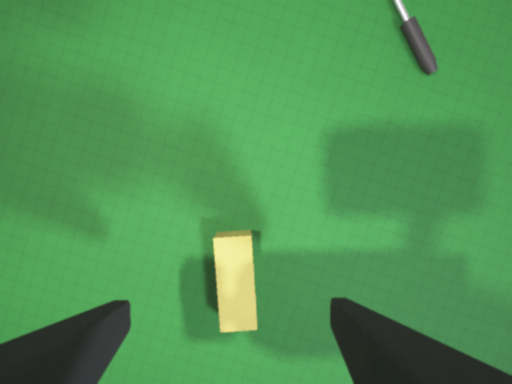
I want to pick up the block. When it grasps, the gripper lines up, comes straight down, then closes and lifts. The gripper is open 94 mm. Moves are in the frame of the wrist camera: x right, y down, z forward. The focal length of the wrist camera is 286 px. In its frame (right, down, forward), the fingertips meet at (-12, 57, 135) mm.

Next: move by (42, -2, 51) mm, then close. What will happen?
A finger hits the block on the way in.

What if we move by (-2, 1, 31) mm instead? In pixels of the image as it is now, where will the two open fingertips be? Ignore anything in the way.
(150, 294) and (313, 292)

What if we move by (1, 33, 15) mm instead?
(145, 365) and (325, 362)

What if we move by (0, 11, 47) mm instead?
(162, 300) and (311, 298)
